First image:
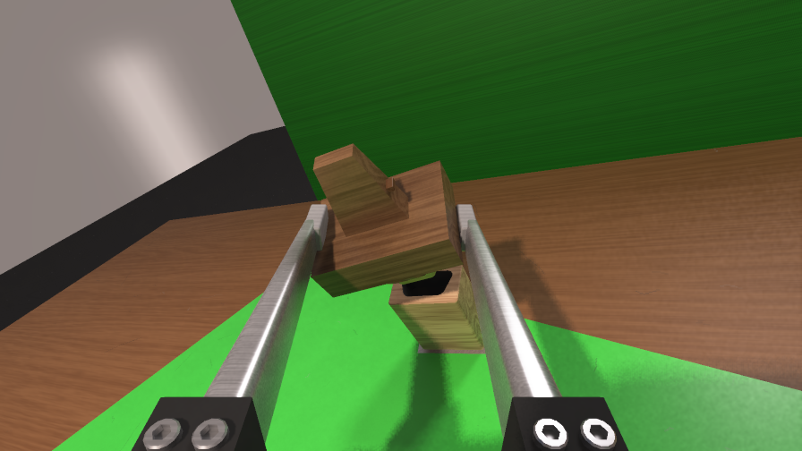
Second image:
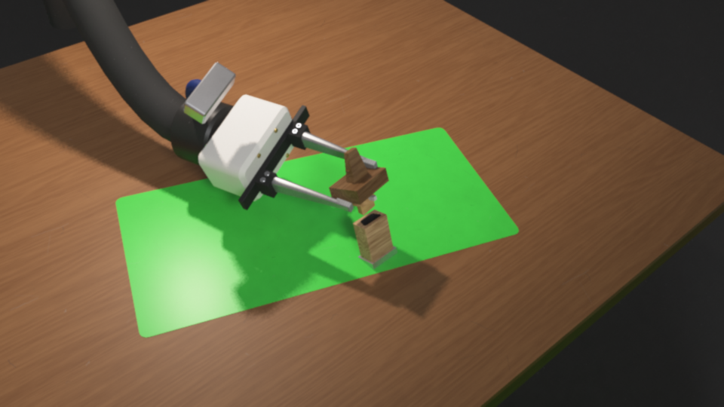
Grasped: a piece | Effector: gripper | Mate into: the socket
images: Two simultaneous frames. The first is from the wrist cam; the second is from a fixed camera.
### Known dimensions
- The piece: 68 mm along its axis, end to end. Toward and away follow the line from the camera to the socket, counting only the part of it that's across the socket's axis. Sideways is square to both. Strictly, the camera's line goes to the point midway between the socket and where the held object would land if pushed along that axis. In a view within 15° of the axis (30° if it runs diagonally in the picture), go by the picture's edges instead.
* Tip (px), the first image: (417, 271)
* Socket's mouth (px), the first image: (424, 283)
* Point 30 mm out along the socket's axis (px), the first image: (397, 240)
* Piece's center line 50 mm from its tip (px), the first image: (360, 194)
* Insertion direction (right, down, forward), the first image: [0.38, 0.64, 0.66]
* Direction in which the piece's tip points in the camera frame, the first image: [0.40, 0.59, 0.71]
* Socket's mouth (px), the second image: (369, 218)
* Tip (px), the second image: (366, 209)
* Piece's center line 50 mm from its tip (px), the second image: (354, 166)
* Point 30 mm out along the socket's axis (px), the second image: (364, 194)
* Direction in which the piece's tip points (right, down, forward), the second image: [0.23, 0.86, 0.45]
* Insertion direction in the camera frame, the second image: [0.19, 0.84, 0.50]
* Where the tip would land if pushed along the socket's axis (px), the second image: (368, 218)
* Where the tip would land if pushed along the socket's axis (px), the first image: (426, 286)
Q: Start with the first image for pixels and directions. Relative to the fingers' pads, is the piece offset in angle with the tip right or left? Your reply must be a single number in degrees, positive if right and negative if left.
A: 24
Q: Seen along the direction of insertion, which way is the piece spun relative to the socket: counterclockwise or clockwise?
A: It's spun counterclockwise.
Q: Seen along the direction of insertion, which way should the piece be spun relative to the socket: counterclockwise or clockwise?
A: It should be spun clockwise.
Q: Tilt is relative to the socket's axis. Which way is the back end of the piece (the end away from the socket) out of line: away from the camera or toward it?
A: Toward it
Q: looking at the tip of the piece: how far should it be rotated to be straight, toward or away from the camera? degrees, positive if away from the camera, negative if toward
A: -3°
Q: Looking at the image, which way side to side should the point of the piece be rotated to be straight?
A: Left
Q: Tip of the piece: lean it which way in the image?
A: Left
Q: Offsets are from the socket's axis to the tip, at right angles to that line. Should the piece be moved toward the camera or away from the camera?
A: away from the camera
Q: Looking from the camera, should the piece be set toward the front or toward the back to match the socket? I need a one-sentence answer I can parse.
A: It should be set toward the back.
